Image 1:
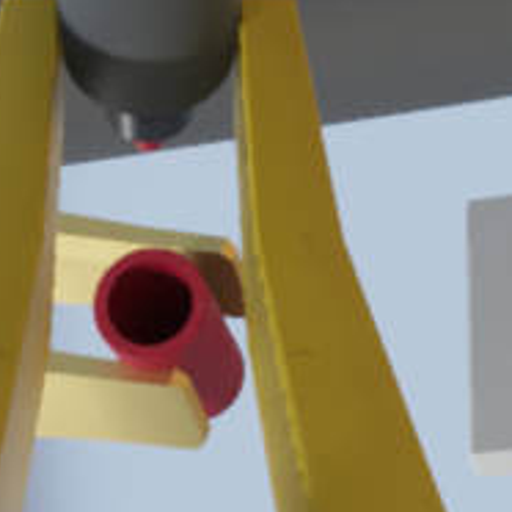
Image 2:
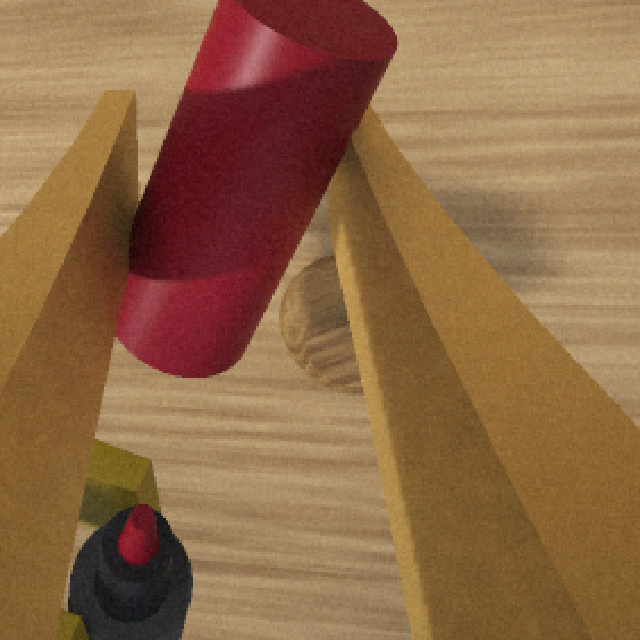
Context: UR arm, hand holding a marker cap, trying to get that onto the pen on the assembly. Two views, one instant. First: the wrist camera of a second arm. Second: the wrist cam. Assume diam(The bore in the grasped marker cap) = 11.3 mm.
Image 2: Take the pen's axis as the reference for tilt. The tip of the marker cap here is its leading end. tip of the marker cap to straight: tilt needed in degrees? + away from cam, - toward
+8°

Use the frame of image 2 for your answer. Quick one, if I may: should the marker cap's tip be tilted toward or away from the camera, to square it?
Away

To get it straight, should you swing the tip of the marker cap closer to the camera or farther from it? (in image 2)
farther

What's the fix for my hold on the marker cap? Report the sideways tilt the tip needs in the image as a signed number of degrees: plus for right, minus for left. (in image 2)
11°

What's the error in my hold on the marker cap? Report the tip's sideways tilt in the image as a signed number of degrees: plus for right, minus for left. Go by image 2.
-11°

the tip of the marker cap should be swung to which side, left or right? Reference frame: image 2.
right
